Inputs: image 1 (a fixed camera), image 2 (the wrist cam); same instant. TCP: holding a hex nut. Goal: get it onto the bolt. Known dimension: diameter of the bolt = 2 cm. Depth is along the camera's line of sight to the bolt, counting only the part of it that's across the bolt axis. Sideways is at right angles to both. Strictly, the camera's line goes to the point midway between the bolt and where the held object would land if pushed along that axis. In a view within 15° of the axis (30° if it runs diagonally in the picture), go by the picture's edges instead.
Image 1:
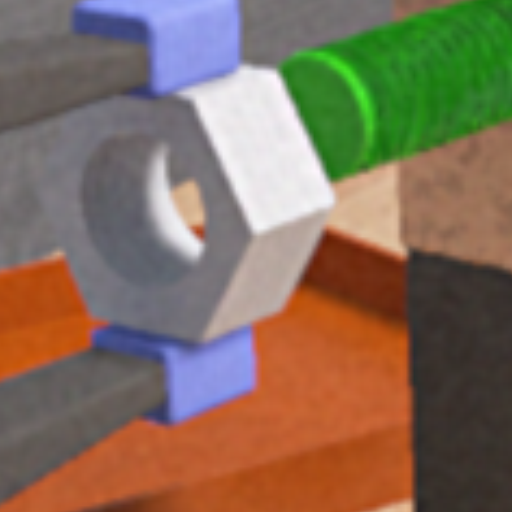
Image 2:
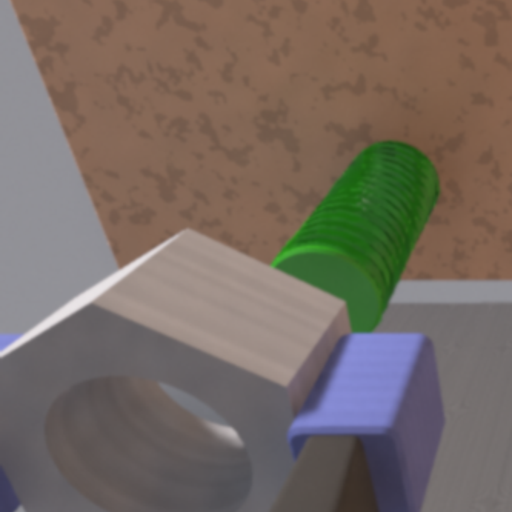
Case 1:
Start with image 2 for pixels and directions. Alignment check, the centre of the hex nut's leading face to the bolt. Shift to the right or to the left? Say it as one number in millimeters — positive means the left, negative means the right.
-5.5

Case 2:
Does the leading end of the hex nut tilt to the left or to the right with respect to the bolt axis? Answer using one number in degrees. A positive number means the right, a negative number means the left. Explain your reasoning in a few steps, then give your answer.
Leading end at (230, 364)
10 mm back along its center line: (186, 415)
If it were straight, that would be at (190, 419)
The difference has a component of 5.2 px to the left
At about 9.68 px/mm, that's 5.2 / 9.68 = 0.5 mm
Its back end leans asin(0.5 / 10) = 3° that way, so its leading end points to the right
=> 3

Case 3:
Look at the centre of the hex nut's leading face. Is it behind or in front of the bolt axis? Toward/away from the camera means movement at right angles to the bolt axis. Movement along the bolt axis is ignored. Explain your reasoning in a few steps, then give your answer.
Image 2: leading end at (230, 364), bolt at (322, 300)
Image 1: leading end at (224, 181), bolt at (314, 119)
Let g be the gap along the axis, d the offset away from image 2's camera, and s the offset to the right in image 2
s ≈ -5.5 mm
In image 2 it looks 12.1 mm out along the axis: 0.62 g + 0.78 d + 0.03 s = 12.1
In image 1 it looks 3.9 mm across the axis (down is positive): -0.87 d + 0.49 s = 3.9
Solving: g = 29.3 mm, d = -7.6 mm
=> in front
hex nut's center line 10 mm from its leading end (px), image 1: (176, 198)
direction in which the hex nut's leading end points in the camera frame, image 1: [0.62, -0.19, 0.76]
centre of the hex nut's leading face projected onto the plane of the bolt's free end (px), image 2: (312, 250)
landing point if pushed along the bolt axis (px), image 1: (366, 130)

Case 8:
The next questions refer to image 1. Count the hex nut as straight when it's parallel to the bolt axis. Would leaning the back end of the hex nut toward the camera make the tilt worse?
Yes

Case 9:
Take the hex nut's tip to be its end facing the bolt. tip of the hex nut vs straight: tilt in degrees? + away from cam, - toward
+3°
